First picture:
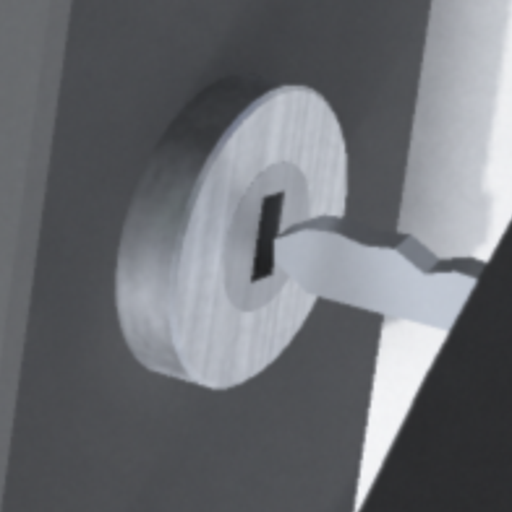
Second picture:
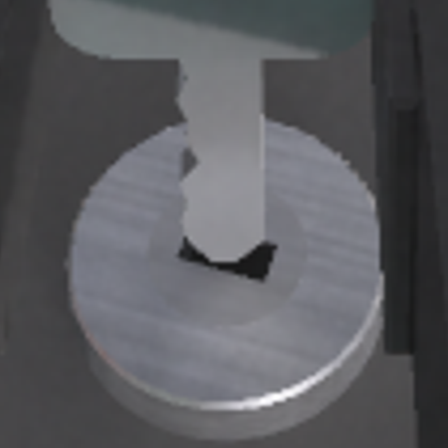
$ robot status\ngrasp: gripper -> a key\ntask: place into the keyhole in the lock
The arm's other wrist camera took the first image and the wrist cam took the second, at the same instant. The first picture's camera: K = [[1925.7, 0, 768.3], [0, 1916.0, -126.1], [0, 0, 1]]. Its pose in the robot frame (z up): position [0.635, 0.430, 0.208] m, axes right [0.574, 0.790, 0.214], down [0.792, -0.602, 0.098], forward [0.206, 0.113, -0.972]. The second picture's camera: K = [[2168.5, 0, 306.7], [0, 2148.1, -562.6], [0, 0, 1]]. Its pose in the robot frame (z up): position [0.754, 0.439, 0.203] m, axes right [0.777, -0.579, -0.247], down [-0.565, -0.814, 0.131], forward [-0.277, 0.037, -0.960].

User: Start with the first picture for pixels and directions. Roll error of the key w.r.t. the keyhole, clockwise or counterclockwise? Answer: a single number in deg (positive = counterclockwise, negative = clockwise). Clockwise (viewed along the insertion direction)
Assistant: 16.6
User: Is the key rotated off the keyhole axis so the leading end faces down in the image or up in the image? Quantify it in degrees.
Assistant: 0.0°
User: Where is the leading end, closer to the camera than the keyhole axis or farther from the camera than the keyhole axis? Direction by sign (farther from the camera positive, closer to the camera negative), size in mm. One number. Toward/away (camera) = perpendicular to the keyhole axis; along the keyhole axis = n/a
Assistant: -1
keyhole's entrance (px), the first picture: (267, 236)
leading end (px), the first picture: (282, 242)
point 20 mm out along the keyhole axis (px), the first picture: (488, 294)
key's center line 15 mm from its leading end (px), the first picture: (448, 286)
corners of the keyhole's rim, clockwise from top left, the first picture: (262, 197), (284, 190), (272, 274), (249, 283)
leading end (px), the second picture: (224, 245)
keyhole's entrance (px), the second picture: (227, 251)
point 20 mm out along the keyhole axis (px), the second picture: (220, 104)
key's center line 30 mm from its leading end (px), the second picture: (213, 12)
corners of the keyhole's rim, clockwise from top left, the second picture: (190, 220), (277, 244), (264, 283), (176, 258)
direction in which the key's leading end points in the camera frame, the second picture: [0.00, 0.77, 0.64]
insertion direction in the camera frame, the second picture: [0.00, 0.77, 0.64]
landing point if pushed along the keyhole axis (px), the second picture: (225, 258)
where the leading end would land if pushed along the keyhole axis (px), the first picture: (263, 237)
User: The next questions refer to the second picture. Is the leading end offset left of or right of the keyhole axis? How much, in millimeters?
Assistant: 0 mm
